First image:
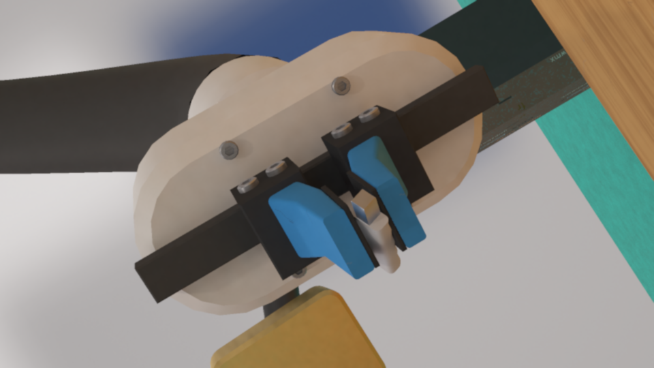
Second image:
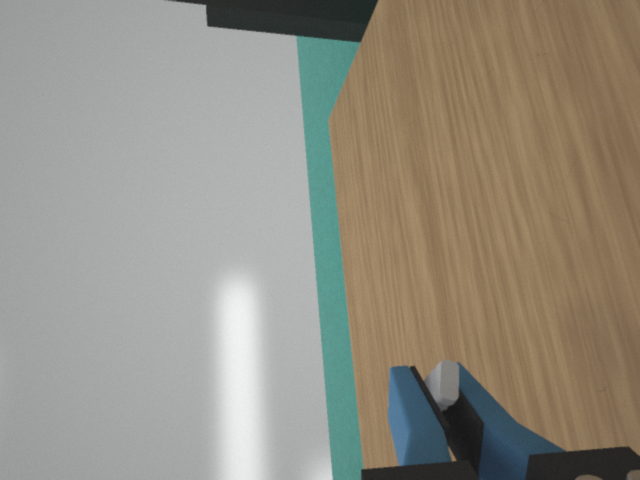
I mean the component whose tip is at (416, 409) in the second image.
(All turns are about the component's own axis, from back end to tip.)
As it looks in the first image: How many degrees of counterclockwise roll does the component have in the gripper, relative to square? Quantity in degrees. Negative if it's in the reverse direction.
19
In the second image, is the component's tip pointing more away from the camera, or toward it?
away
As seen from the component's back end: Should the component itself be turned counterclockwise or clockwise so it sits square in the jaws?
counterclockwise
